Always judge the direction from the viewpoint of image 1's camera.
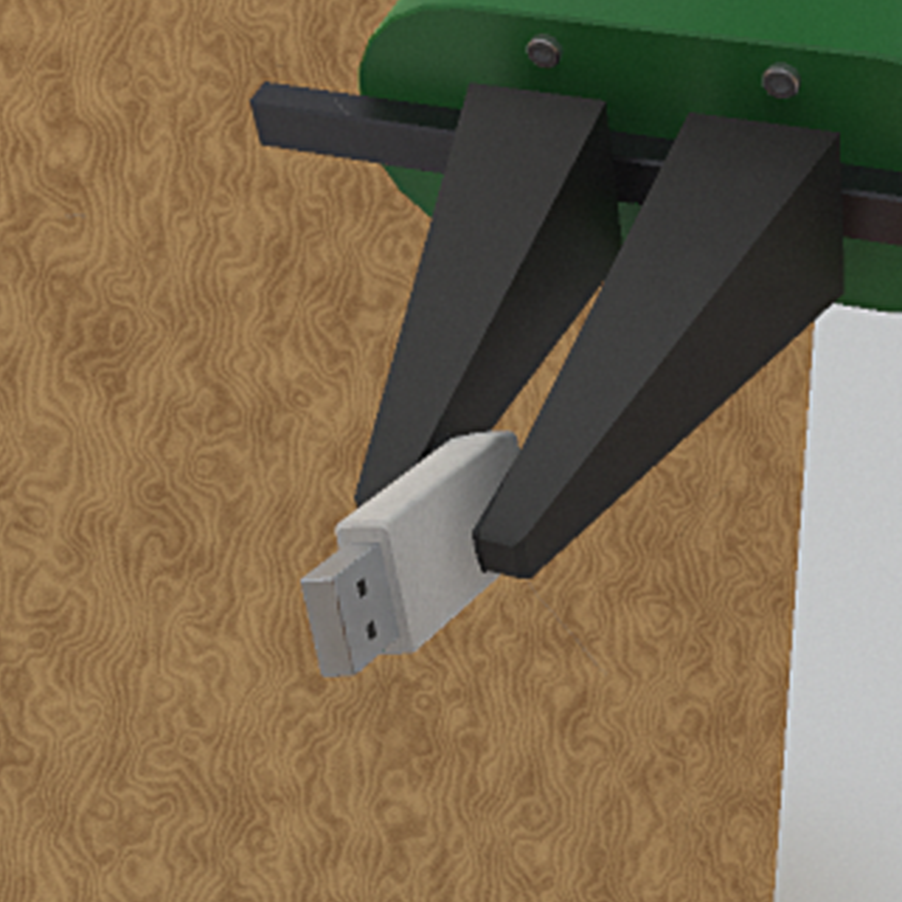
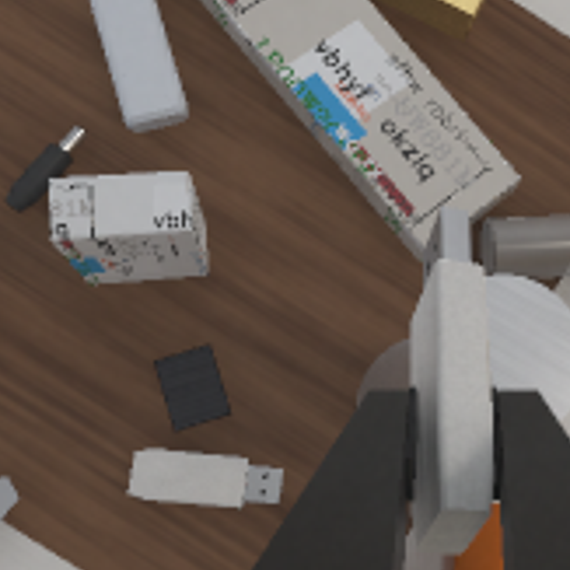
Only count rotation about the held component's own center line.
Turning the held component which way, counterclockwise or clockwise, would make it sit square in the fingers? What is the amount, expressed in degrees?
Clockwise, 15 deg

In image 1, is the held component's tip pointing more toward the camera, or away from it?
Toward

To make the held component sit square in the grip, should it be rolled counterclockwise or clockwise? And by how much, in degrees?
Clockwise, 15 deg
